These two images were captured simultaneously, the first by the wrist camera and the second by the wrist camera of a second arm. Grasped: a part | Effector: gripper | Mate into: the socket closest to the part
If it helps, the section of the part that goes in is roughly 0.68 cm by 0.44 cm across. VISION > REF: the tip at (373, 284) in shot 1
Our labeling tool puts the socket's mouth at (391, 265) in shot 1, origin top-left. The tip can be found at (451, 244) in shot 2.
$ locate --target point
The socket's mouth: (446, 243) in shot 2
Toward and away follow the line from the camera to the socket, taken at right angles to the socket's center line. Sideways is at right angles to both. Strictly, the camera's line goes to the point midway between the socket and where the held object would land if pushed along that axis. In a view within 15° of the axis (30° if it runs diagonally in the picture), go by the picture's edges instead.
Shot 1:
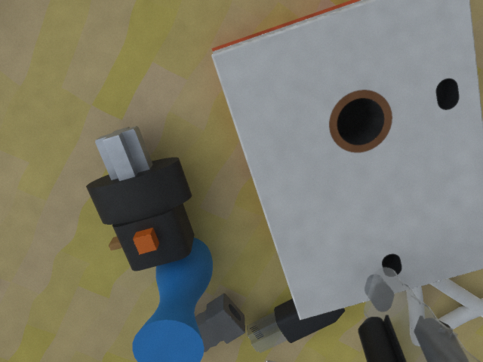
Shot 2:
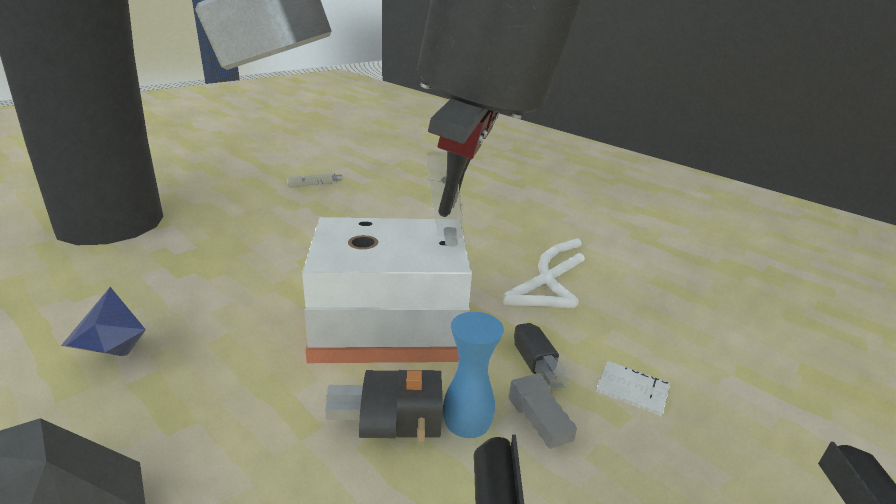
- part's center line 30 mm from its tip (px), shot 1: (423, 351)
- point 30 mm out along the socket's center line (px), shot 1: (448, 343)
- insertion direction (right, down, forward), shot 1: [-0.03, -0.34, 0.94]
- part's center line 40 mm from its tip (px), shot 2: (442, 170)
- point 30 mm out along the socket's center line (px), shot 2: (449, 190)
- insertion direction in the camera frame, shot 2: [-0.06, 0.87, 0.49]
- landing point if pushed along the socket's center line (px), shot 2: (451, 249)
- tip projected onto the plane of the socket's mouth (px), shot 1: (369, 278)
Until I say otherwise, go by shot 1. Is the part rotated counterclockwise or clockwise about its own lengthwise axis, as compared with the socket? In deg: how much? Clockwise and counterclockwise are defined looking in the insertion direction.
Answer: clockwise, 30°
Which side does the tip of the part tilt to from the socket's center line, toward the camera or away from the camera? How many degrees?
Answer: away, 9°
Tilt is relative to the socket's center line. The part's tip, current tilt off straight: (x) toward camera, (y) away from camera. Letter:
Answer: y
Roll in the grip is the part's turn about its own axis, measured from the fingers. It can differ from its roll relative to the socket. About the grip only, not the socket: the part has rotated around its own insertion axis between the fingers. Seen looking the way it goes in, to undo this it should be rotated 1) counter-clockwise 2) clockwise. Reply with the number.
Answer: 1
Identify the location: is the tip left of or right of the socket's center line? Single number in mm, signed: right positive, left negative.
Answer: -7.3
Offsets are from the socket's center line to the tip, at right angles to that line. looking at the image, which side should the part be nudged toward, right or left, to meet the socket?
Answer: right
